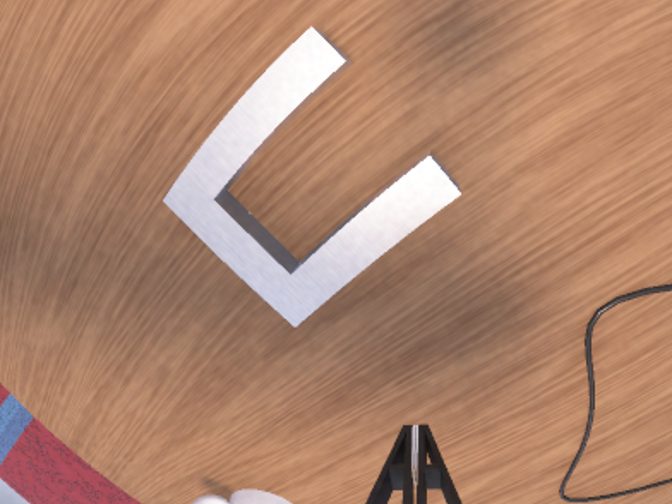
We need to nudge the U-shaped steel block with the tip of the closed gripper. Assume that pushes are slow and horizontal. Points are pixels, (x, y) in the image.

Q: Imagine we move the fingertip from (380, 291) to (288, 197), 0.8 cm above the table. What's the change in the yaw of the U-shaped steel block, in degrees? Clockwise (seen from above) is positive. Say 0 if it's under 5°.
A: 0
